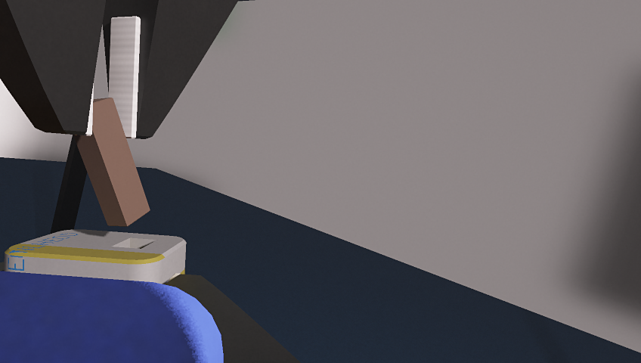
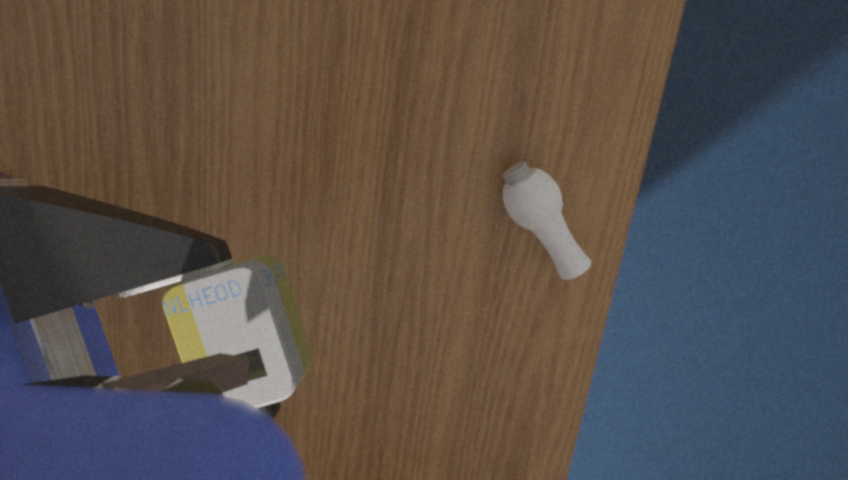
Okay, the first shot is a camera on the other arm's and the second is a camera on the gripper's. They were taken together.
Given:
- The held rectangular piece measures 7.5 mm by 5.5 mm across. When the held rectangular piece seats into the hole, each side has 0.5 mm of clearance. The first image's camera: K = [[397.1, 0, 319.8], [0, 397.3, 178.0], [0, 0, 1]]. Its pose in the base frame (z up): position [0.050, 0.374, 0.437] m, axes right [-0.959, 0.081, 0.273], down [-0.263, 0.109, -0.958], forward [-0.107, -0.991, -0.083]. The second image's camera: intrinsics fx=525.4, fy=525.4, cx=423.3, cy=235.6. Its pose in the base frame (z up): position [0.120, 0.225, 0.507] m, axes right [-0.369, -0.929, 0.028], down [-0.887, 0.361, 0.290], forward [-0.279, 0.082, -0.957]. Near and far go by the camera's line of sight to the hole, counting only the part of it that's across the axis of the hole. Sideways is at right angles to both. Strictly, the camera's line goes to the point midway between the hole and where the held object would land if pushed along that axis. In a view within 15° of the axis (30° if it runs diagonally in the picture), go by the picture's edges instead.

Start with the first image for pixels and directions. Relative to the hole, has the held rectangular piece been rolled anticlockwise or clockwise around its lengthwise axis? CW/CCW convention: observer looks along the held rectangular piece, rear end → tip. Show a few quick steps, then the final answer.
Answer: Across its tip, its midline runs from [117, 226] to [141, 210]
Matched to the hole, that would run from [122, 226] to [136, 211]
So it's rolled about 18° clockwise
Answer: clockwise
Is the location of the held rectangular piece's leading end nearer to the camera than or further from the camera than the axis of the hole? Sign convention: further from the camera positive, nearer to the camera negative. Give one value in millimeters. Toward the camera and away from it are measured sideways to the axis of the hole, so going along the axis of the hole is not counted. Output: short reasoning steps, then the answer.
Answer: The first image: tip at [129, 218], hole at [135, 243]
The second image: tip at [234, 368], hole at [244, 367]
Let g be the gap along the axis, d the offset away from the first image's camera, and s the offset to the right in the first image
s ≈ -1.4 mm
In the first image it looks 5.6 mm out along the axis: 0.97 g + 0.24 d = 5.6
In the second image it looks 1.5 mm out along the axis: 0.46 g - 0.89 d + 0.04 s = 1.5
Solving: g = 5.5 mm, d = 1.1 mm
Answer: 1.1
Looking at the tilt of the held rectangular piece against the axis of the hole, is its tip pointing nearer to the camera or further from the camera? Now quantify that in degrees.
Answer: further, 12°
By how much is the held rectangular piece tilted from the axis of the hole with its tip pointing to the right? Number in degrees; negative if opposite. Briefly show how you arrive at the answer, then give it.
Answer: Tip at [129, 218]
20 mm back along its center line: [100, 135]
If it were straight, that would be at [133, 131]
The difference has a component of 32.2 px to the left
At about 5.14 px/mm, that's 32.2 / 5.14 = 6.3 mm
Its rear end leans asin(6.3 / 20) = 18° that way, so its tip points to the right
Answer: 18
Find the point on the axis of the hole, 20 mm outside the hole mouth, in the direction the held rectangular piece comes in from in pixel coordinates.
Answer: [138, 156]
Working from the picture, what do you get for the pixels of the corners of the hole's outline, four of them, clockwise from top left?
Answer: [111, 246], [130, 237], [157, 239], [141, 248]
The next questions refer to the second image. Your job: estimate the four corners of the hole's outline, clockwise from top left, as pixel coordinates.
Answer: [221, 358], [258, 347], [267, 376], [231, 386]
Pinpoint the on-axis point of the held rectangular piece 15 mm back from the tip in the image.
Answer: [177, 385]
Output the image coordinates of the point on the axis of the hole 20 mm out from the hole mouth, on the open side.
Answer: [205, 405]
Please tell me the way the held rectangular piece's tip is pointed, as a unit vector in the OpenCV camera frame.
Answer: [0.37, 0.02, 0.93]
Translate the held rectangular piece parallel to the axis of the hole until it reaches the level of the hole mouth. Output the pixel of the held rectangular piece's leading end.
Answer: [244, 359]
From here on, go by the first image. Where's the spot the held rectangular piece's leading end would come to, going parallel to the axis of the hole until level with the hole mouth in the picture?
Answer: [128, 242]
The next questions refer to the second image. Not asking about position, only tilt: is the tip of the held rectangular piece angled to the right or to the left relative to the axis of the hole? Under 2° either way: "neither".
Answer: right
